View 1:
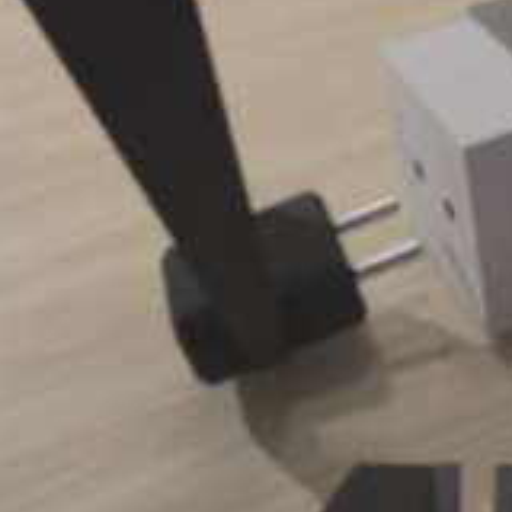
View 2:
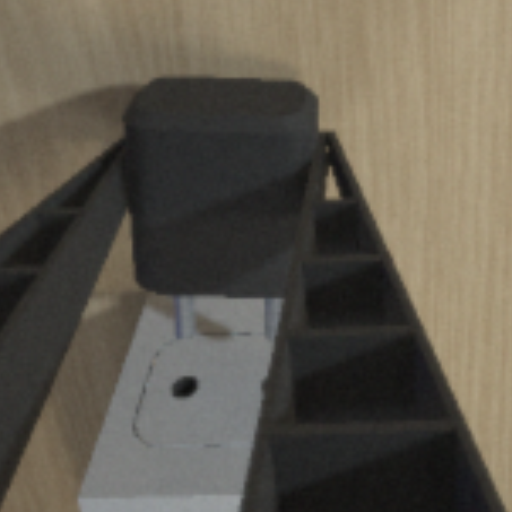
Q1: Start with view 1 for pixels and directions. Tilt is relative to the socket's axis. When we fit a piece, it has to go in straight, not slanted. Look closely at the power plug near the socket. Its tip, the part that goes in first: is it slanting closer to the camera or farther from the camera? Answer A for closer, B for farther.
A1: A

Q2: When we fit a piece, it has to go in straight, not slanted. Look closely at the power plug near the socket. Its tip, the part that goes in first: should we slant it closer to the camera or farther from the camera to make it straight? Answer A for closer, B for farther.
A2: B

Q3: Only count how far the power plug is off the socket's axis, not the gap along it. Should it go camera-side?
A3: Yes.

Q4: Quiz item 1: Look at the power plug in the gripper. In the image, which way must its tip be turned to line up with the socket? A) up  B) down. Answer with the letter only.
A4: B

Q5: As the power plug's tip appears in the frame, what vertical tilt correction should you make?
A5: Tip tilted down

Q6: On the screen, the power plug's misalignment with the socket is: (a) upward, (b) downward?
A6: (b) downward

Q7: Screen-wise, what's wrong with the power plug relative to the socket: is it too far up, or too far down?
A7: It's too far down on the screen.

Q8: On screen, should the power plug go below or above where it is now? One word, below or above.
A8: above
